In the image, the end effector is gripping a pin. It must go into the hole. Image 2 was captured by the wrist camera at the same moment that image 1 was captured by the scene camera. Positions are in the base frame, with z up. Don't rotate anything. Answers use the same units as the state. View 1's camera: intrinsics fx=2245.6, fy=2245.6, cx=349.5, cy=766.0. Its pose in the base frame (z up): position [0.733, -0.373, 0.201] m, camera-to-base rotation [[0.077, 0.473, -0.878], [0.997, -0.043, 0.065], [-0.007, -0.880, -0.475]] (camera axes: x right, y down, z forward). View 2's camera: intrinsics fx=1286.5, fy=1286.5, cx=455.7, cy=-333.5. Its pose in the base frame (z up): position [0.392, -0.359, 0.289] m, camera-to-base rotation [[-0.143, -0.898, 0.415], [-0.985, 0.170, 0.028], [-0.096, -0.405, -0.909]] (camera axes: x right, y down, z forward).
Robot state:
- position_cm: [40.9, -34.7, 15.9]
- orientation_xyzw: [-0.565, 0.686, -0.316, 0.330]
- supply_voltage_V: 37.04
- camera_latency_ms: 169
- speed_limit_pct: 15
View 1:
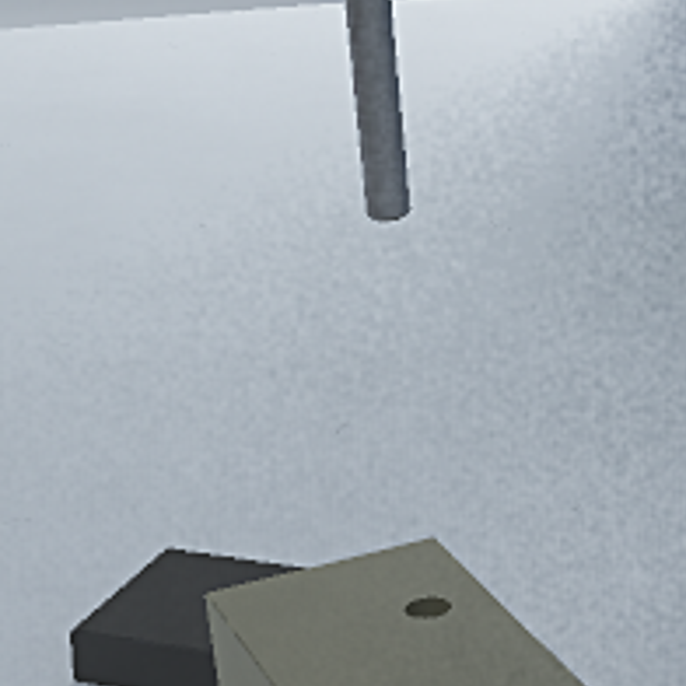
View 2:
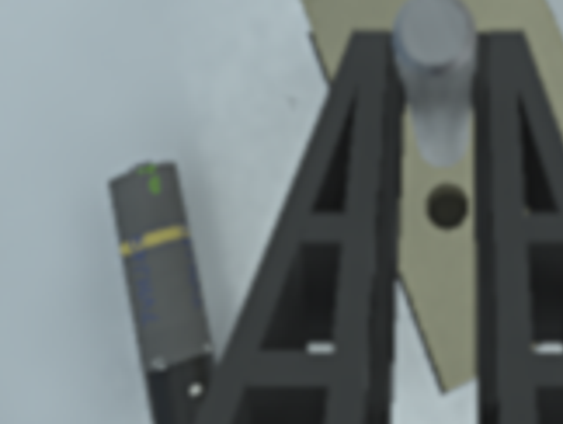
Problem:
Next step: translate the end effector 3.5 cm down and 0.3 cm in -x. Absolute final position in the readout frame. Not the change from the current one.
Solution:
[40.6, -34.7, 12.4]
